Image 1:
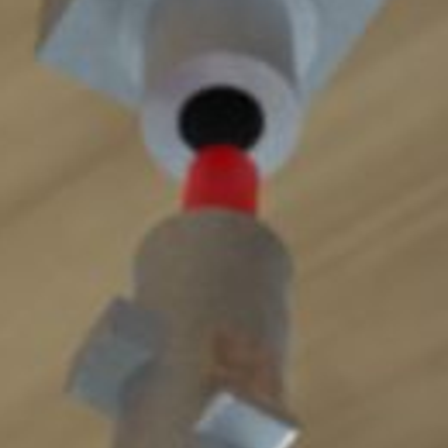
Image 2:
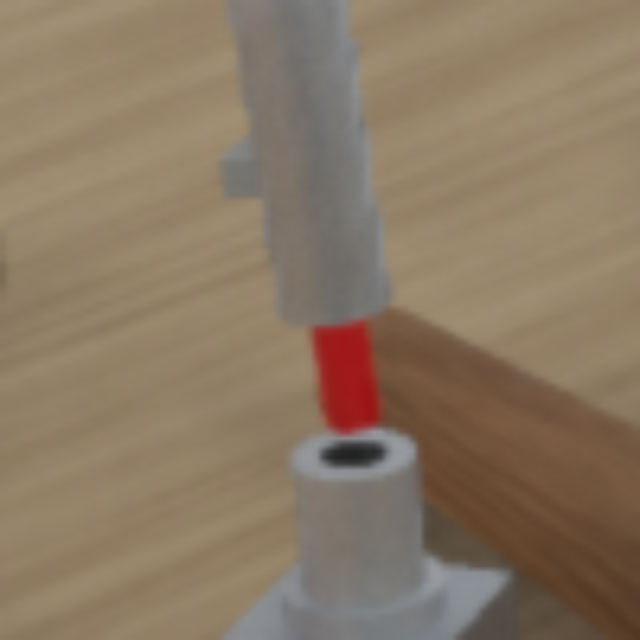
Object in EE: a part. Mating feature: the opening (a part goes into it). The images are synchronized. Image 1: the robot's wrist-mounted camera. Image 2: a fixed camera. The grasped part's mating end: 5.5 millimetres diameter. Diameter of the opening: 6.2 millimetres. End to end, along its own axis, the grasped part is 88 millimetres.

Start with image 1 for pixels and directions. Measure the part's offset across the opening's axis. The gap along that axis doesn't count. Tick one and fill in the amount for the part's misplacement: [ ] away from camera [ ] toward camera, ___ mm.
Away from camera, 2 mm
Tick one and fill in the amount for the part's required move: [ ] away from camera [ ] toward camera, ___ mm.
Toward camera, 2 mm
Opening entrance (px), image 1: (221,122)
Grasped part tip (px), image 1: (223,175)
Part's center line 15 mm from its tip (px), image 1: (211,296)
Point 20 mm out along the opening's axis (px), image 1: (227,279)
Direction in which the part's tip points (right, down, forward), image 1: [0.12, -0.56, 0.82]
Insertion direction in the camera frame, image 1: [0.05, -0.56, 0.83]
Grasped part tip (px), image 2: (353,422)
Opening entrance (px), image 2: (353,454)
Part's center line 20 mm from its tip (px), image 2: (323,229)
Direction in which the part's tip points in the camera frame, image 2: [0.10, 0.91, 0.40]
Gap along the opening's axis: 4 mm
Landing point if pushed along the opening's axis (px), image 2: (356,462)
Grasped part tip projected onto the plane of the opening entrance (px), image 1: (221,145)
